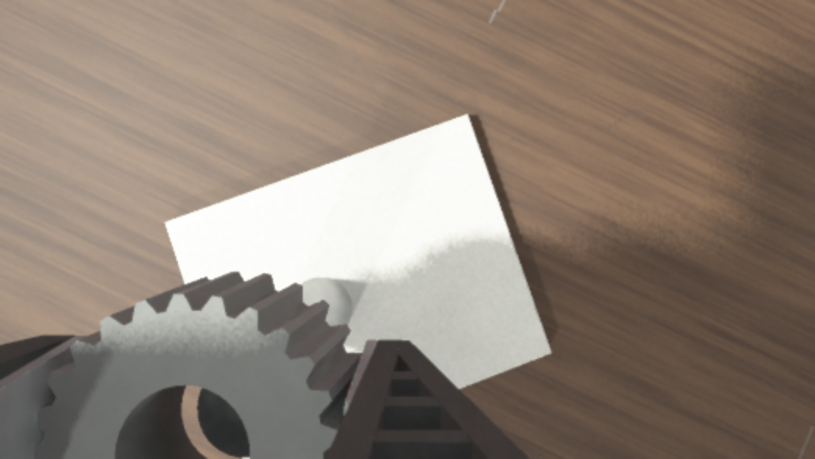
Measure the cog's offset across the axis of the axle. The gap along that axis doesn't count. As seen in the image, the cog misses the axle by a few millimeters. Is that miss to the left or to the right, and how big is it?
To the left, 0.7 mm
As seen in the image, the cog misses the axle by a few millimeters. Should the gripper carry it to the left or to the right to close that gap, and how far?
To the right, 0.7 mm
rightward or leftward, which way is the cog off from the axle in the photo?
leftward
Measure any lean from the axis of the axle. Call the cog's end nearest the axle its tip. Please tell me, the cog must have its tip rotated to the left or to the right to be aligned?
To the left.
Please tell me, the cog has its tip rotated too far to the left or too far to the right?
Too far to the right.
